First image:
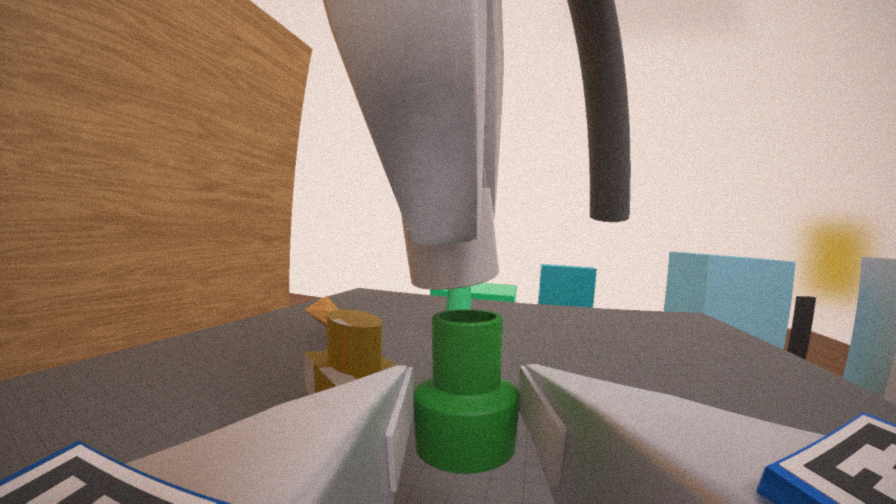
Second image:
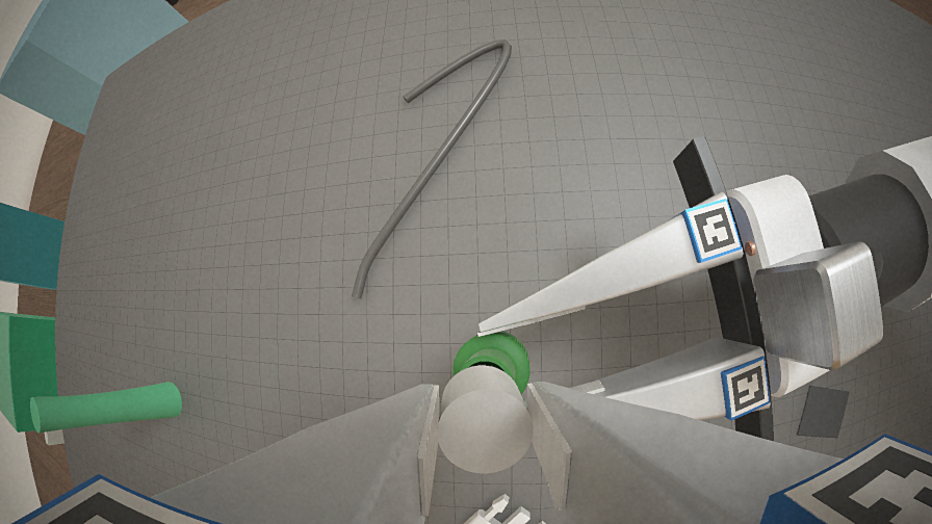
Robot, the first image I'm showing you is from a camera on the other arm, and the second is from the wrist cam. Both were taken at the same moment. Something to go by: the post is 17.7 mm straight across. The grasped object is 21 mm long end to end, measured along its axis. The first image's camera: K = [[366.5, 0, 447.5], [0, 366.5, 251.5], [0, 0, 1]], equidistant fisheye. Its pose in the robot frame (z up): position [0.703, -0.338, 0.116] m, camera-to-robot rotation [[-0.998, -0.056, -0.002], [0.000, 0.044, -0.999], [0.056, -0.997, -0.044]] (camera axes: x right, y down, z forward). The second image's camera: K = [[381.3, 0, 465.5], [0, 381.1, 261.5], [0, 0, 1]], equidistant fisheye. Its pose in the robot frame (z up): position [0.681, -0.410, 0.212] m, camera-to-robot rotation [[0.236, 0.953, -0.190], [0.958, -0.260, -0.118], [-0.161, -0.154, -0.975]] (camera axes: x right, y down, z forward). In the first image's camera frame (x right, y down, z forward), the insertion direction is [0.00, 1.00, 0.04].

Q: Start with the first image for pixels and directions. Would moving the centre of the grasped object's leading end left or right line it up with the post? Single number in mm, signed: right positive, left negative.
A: +3.1
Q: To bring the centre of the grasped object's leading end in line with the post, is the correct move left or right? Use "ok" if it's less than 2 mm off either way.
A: right
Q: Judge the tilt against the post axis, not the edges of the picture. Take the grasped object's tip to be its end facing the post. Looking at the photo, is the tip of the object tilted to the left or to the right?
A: To the right.
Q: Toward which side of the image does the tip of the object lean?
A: Right
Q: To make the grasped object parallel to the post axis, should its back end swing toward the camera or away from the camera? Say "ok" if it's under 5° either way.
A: away
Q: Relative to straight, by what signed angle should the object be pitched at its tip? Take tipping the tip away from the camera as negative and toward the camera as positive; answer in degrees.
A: +8°
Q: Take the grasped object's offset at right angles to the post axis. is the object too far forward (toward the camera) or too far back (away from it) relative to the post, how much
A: too far back, 0.6 mm
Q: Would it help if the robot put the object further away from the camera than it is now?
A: No
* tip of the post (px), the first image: (467, 316)
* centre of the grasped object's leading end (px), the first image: (455, 276)
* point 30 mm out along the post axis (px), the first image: (467, 194)
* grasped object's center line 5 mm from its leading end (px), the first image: (452, 257)
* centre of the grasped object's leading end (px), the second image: (481, 402)
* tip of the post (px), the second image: (484, 384)
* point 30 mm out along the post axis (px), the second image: (471, 412)
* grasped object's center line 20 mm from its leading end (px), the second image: (485, 432)
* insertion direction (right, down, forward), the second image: [0.15, 0.10, 0.98]
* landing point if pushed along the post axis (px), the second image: (484, 394)
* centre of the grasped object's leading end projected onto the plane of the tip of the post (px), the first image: (455, 315)
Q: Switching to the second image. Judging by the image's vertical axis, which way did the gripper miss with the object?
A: Down
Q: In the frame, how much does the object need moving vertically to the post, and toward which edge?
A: 3.1 mm, toward the top edge
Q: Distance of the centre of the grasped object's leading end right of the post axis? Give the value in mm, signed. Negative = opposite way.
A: 0.0
